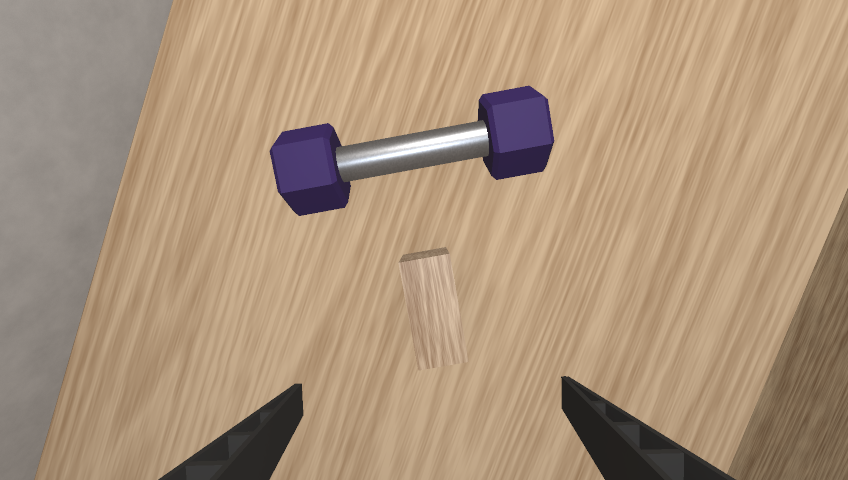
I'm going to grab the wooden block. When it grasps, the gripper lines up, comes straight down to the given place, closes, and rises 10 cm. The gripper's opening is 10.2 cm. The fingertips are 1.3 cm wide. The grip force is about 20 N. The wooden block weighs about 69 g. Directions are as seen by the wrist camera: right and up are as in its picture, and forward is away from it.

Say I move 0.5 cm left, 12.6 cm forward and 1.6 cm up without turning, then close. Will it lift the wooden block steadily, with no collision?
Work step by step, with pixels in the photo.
Open fingertips: (349, 304) and (491, 300)
Their height above the table: 1.9 cm
Way in: clear.
The fingers overlap it by 3.0 cm from their tips.
Width at the pads: 3.4 cm
Once gripped, the pads press on it head-on.
Weight: about 69 g
Center of mass: (433, 304), 0.1 cm horizontally from the middle of where it's gripped
The pads can hold that.
Answer: Yes
